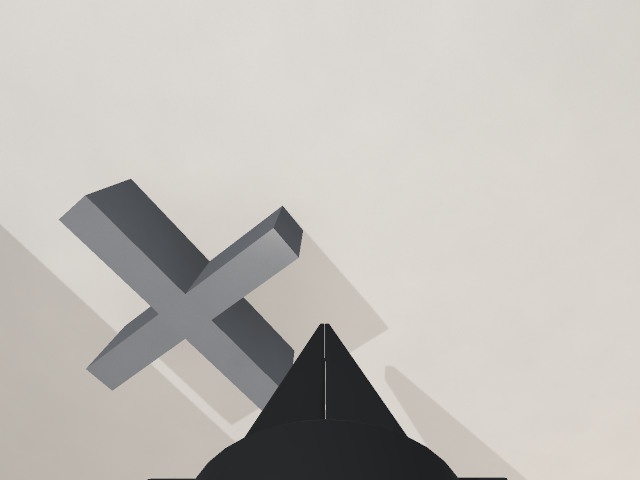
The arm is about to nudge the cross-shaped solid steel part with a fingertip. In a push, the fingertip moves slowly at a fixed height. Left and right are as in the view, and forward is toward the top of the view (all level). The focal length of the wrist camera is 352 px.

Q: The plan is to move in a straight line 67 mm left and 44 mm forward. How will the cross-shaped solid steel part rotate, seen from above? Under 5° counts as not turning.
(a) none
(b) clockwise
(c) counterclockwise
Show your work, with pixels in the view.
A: The push goes from [324, 332] to [165, 243].
In the view, it goes mostly left.
The center of mass is at [198, 297]. Projected to the push's height, it's at [190, 308].
The push's line passes above the center of mass.
Pushing left, above the center of mass, turns it counterclockwise.
Answer: c
